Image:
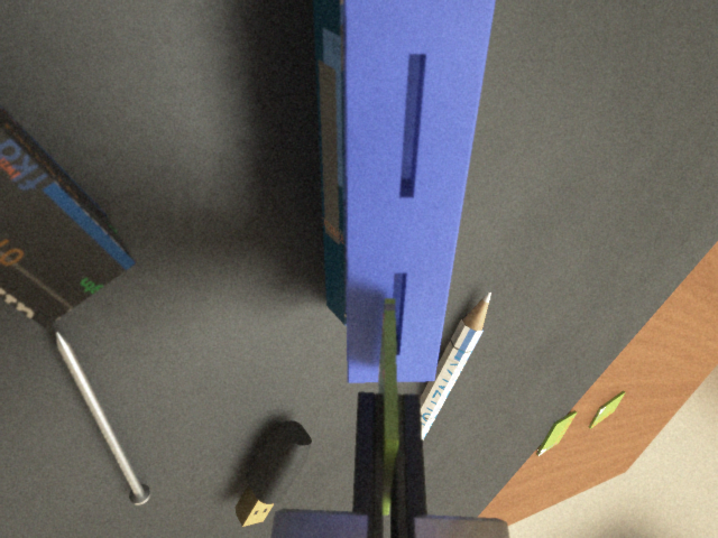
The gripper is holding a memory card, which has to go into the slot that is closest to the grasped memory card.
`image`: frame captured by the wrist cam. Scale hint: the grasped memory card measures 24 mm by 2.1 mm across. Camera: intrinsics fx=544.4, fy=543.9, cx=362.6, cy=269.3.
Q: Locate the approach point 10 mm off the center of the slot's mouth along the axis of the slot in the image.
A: (401, 354)
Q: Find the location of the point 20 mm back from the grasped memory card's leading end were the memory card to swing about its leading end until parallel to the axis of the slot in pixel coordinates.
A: (393, 420)
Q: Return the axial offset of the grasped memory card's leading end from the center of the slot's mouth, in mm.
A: 1
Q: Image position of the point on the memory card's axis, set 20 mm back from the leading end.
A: (386, 419)
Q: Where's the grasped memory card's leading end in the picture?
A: (386, 339)
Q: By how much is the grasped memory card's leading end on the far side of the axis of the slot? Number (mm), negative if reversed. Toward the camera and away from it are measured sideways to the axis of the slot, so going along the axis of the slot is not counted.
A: 5
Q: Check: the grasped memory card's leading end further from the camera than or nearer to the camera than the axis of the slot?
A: Further
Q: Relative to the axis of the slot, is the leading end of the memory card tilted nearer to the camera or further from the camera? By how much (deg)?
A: 1 degree further
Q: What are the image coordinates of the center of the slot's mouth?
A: (397, 317)
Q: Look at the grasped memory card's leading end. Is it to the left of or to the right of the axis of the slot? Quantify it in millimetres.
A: 3 mm left
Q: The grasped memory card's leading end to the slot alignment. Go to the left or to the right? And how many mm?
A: 3 mm right
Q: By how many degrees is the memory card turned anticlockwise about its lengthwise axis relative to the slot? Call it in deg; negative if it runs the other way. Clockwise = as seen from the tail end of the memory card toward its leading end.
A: -1
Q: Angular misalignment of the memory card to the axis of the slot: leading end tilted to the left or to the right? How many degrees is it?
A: 3 degrees right
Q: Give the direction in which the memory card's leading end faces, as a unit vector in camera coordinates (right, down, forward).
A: [0.03, -0.64, 0.77]
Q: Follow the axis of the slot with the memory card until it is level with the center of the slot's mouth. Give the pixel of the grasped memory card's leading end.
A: (385, 334)
